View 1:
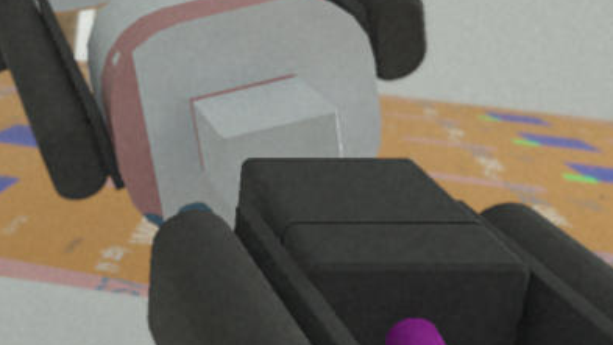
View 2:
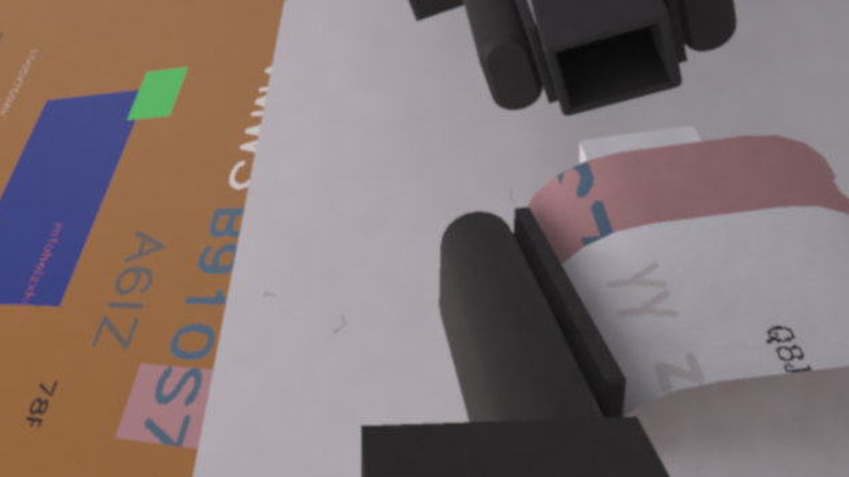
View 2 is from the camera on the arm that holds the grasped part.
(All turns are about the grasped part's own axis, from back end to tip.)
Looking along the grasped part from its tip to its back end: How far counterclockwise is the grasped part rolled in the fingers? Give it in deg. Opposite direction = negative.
-8.3
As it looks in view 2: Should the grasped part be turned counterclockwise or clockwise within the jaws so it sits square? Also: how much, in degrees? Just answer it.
clockwise, 8.3 deg
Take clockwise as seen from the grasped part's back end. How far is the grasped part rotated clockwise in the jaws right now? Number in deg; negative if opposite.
-8.3
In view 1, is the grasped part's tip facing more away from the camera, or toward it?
toward
